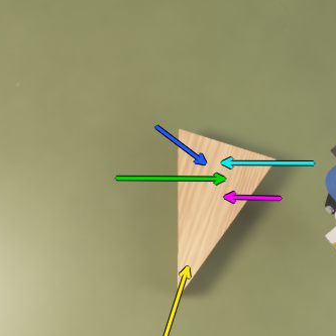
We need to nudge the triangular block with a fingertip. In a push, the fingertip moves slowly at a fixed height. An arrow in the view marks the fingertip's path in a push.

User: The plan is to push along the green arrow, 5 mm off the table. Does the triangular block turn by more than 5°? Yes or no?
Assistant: Yes
